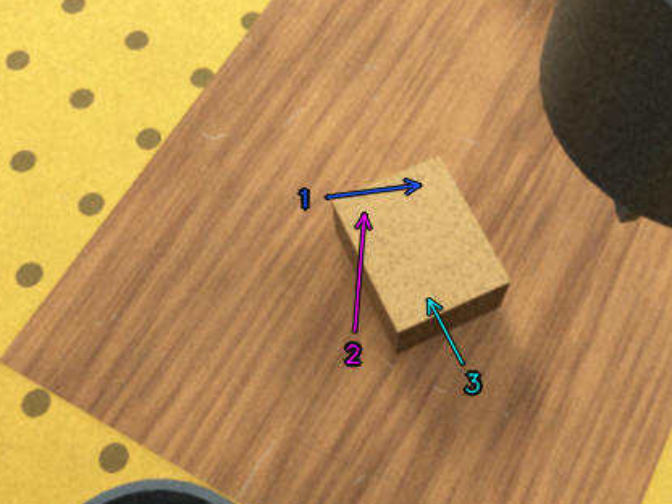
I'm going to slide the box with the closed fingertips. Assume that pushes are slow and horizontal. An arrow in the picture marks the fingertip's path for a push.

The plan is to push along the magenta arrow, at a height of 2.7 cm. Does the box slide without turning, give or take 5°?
No.
